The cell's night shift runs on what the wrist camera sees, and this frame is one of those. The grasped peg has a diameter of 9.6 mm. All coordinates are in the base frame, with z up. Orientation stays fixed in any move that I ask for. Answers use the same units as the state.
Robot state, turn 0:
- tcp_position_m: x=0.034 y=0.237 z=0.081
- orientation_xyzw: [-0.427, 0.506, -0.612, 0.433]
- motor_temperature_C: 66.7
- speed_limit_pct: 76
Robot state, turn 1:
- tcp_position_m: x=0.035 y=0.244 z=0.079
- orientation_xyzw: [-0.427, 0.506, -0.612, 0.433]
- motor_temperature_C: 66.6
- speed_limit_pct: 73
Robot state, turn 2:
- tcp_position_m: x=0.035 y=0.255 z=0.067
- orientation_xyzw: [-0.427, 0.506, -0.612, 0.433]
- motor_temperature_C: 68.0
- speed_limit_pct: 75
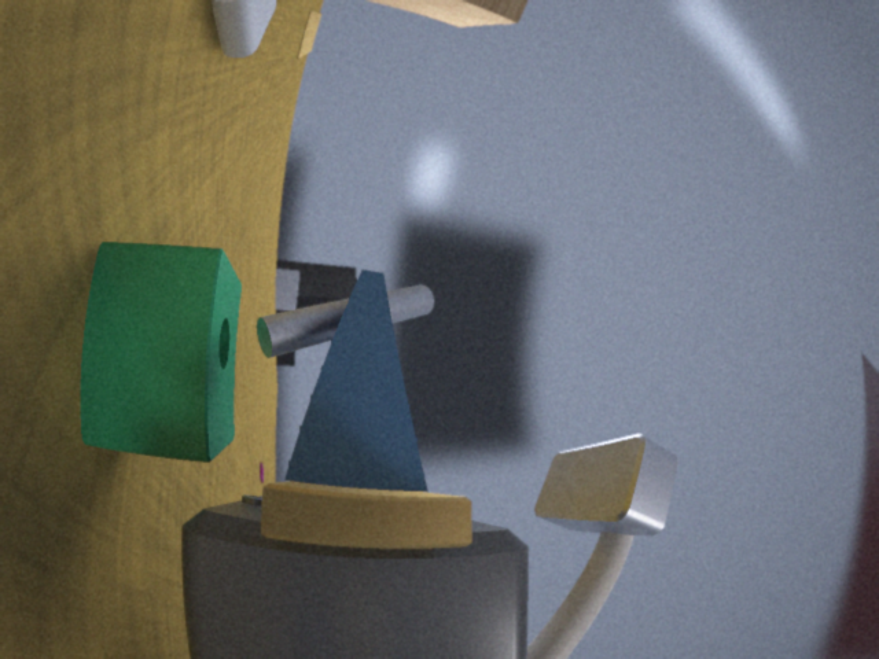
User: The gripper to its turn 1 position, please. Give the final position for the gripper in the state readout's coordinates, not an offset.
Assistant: x=0.035 y=0.244 z=0.079
